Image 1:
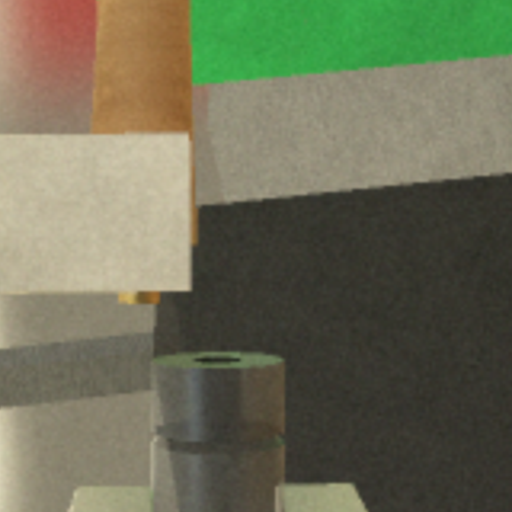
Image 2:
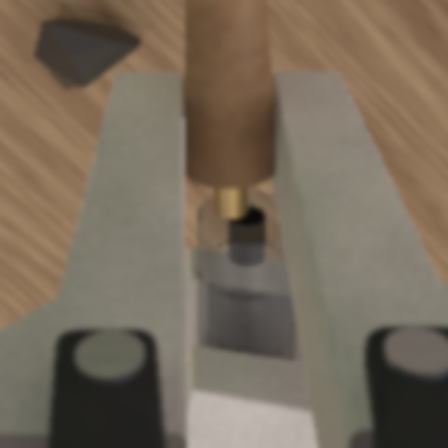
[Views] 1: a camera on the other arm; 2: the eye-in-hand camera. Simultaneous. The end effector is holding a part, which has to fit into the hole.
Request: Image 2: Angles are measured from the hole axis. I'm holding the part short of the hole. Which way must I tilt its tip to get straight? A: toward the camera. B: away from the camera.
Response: B

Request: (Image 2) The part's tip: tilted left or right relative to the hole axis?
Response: Right

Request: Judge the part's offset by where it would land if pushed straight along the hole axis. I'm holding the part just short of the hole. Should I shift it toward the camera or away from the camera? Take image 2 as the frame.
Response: I should shift it away from the camera.

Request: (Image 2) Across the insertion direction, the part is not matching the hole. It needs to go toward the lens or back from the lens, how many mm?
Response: Back from the lens, 7.4 mm.

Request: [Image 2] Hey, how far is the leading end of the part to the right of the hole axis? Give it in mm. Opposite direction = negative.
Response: -2.0

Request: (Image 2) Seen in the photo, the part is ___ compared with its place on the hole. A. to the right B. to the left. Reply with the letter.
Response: B
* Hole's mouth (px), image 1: (217, 359)
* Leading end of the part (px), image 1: (138, 302)
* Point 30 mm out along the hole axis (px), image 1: (214, 36)
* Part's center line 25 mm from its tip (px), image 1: (143, 39)
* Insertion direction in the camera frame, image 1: [0.01, 1.00, 0.06]
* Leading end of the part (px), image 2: (230, 210)
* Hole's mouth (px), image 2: (247, 215)
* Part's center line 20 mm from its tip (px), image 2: (227, 46)
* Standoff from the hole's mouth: 5.3 mm
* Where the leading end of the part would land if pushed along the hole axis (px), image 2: (230, 250)
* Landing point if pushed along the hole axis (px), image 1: (139, 357)
